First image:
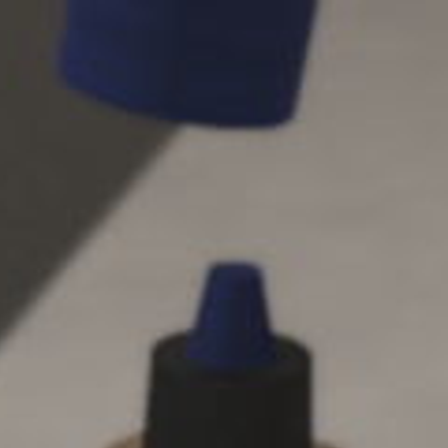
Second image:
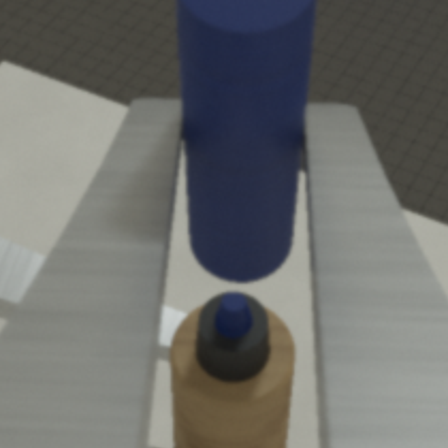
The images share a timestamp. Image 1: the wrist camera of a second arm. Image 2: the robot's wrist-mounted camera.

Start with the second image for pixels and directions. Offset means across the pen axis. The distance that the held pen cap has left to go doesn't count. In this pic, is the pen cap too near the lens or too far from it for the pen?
Too far
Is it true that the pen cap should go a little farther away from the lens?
No
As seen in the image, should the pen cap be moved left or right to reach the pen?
Left
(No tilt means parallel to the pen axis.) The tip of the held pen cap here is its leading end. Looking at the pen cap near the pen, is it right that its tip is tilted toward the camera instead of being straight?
No
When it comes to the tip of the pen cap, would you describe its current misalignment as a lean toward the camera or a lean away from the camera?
Away
